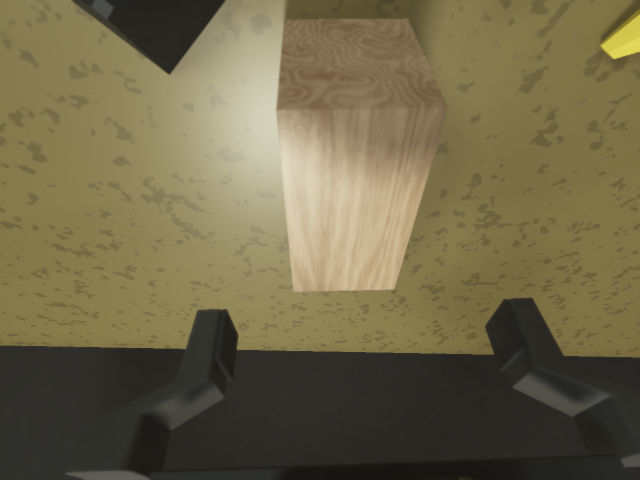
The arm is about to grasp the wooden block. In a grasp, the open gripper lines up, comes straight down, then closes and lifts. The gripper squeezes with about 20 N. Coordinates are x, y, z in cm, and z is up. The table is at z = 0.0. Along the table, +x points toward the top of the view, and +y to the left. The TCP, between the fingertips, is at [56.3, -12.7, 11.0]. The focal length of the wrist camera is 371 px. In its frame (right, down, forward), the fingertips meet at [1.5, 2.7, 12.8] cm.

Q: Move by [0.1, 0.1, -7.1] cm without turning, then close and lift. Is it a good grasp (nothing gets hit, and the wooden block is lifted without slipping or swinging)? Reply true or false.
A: true
